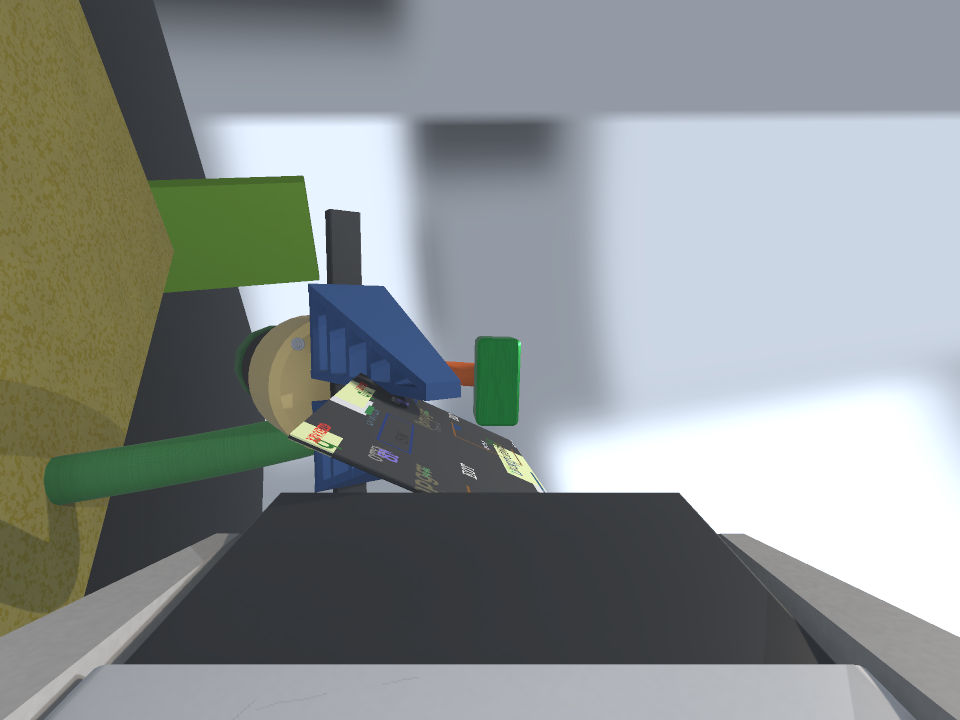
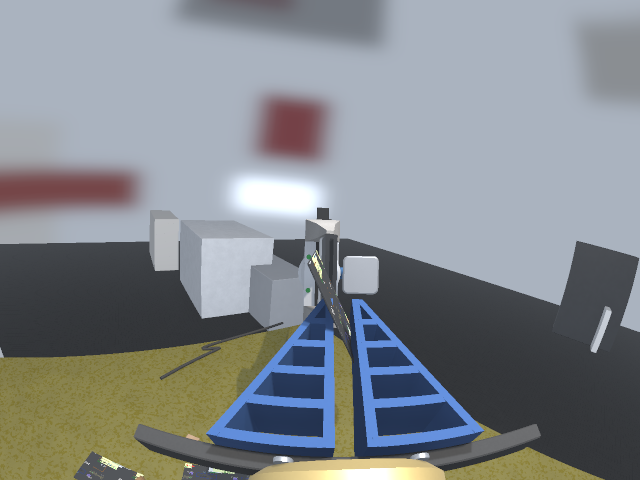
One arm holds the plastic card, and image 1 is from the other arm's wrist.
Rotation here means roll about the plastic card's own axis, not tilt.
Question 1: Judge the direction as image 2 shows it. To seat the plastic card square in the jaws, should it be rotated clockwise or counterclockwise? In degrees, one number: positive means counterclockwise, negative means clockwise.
-26
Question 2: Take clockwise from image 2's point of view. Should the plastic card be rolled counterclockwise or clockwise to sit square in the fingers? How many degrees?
26 degrees clockwise
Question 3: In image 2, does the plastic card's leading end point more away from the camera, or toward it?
Away
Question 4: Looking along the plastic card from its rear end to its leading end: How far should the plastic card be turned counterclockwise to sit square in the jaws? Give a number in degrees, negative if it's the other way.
-26
